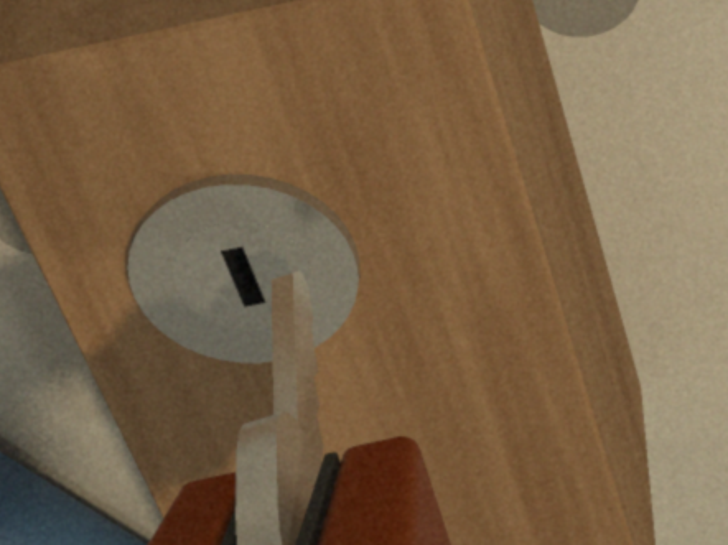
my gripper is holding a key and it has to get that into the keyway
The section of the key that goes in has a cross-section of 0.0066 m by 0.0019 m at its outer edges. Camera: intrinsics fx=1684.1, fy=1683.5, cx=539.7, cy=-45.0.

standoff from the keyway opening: 5 mm
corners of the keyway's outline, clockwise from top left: (220,250), (242,245), (266,302), (244,307)
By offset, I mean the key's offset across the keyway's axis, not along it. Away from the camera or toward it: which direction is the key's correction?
Away from the camera.
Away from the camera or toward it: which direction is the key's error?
Toward the camera.
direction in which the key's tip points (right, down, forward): [-0.15, -0.47, 0.87]
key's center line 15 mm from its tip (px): (298,402)
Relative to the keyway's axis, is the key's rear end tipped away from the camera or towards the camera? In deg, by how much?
3° towards
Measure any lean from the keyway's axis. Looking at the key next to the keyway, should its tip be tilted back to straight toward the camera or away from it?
Its tip should be tilted back toward the camera.
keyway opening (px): (243,276)
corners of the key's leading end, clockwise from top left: (280,277), (300,270), (308,287), (287,293)
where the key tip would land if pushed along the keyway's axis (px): (300,246)
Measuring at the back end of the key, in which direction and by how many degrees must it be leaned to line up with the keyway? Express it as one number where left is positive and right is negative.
+7°
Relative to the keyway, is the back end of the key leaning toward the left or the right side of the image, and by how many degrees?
Toward the right side, 7 degrees
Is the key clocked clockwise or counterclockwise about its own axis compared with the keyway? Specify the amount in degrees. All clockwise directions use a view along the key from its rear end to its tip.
2° counterclockwise
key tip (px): (294,282)
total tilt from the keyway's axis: 8°
